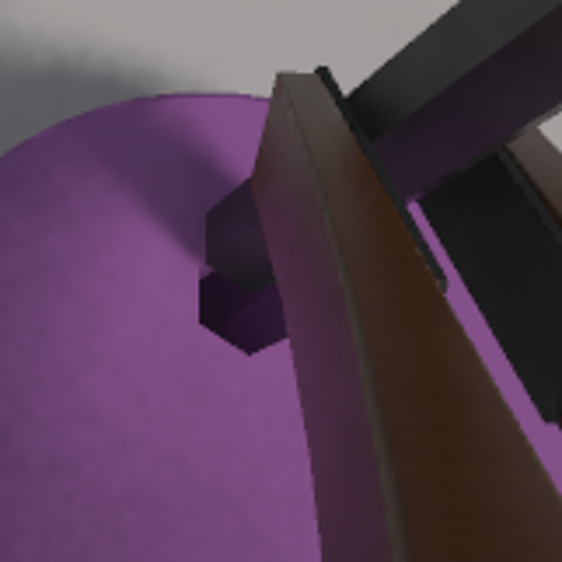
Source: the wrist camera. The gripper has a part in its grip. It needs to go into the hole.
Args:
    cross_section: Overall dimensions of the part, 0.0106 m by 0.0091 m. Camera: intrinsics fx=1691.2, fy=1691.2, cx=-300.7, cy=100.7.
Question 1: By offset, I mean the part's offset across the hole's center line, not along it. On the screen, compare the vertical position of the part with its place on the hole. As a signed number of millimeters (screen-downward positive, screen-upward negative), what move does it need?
+5.6 mm
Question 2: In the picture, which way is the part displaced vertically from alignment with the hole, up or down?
Up
